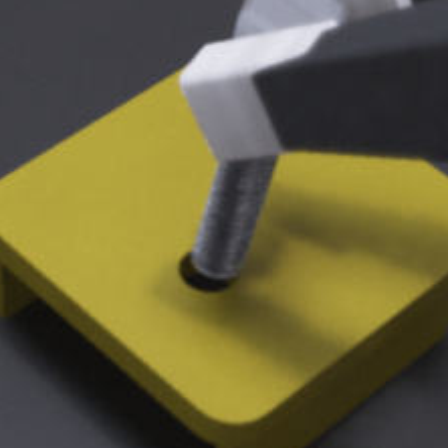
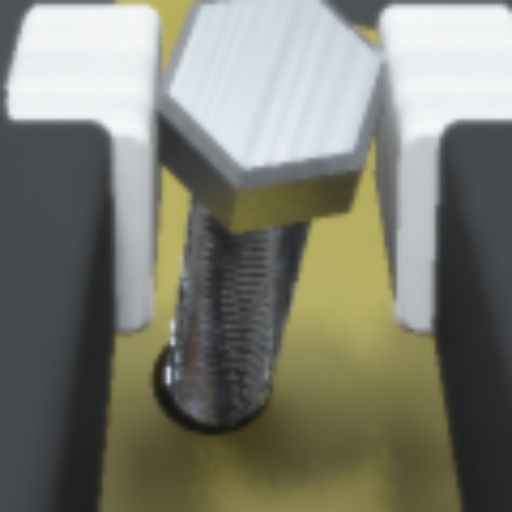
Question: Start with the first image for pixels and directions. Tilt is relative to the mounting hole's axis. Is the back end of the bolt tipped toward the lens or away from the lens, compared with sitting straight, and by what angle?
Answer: Away from the lens, 3°
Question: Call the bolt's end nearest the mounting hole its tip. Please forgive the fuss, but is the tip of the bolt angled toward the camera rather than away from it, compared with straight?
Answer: Yes
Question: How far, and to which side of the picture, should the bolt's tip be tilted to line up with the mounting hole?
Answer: 6° to the right
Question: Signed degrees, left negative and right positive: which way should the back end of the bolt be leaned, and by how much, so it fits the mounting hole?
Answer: -6°
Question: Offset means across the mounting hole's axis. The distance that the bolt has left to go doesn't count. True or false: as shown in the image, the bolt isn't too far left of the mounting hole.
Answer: True
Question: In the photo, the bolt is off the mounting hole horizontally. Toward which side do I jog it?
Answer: The left side
